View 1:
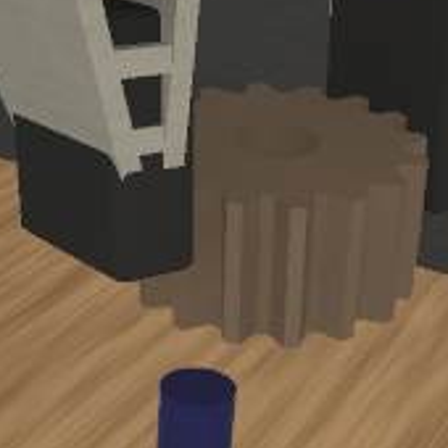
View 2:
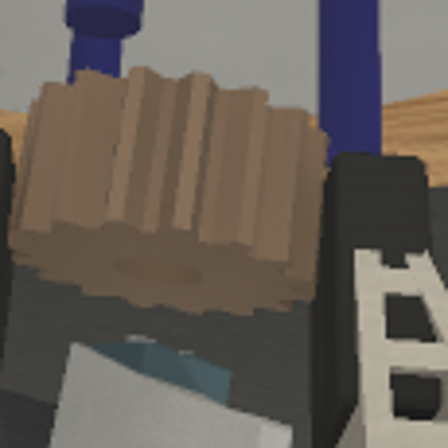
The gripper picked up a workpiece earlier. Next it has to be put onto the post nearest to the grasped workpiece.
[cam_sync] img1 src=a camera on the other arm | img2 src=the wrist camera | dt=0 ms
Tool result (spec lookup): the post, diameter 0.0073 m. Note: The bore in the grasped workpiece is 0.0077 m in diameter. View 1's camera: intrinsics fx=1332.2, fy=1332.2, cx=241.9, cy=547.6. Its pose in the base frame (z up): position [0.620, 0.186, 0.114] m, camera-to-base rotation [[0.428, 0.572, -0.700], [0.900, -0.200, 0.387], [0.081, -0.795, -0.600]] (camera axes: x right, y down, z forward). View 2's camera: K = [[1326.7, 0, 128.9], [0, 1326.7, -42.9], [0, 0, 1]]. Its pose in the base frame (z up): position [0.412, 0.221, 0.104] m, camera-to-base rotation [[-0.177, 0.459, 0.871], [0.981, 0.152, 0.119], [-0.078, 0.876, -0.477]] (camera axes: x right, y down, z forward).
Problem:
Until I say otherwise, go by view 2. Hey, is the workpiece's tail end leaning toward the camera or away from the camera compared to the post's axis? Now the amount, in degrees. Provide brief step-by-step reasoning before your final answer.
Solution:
Leading end at [178, 129]
10 mm back along its center line: [162, 239]
If it were straight, that would be at [171, 239]
The difference has a component of 0.3 px away from the camera
At about 3.47 px/mm, that's 0.3 / 3.47 = 0.1 mm
Its tail end leans asin(0.1 / 10) = 1° that way, so its leading end points toward the camera
So: Away, 1°
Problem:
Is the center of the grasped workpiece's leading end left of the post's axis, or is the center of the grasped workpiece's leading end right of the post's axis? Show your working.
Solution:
Leading end at [178, 129], post at [102, 22]
Gap along the axis ≈ 9.9 mm
Pushed straight on, it lands at [185, 27]
Its miss has a component of 82.3 px right
Scale that way ≈ 10.88 px/mm
Offset = 82.3 / 10.88 = 7.6 mm
So: Right
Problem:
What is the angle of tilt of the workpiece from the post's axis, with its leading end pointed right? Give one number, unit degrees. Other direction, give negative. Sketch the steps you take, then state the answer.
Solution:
Leading end at [178, 129]
10 mm back along its center line: [162, 239]
If it were straight, that would be at [171, 239]
The difference has a component of 8.5 px left
At about 11.83 px/mm, that's 8.5 / 11.83 = 0.7 mm
Its tail end leans asin(0.7 / 10) = 4° that way, so its leading end points right
So: 4
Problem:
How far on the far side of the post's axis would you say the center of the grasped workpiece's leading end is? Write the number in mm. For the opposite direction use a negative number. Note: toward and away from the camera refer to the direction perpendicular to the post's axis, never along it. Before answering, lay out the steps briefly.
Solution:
View 2: leading end at [178, 129], post at [102, 22]
View 1: leading end at [271, 273], post at [198, 386]
Let g be the gap along the axis, d the offset away from view 2's camera, and s the offset to the right in view 2
s ≈ 7.6 mm
In view 2 it looks 8.7 mm out along the axis: 0.9 g + 0.43 d - 0.01 s = 8.7
In view 1 it looks 10.9 mm out along the axis: 0.86 g - 0.41 d + 0.29 s = 10.9
Solving: g = 9.9 mm, d = -0.4 mm
So: -0.4
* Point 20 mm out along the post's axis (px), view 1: [212, 183]
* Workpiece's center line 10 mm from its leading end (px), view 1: [275, 171]
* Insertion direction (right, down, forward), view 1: [-0.08, 0.80, 0.60]
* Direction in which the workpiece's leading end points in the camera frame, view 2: [0.15, -0.87, 0.47]
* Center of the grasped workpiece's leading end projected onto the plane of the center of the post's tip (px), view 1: [261, 367]
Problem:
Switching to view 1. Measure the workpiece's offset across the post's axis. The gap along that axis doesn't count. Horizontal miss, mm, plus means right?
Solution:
5.9 mm
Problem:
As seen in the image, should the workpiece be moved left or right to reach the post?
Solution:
Left
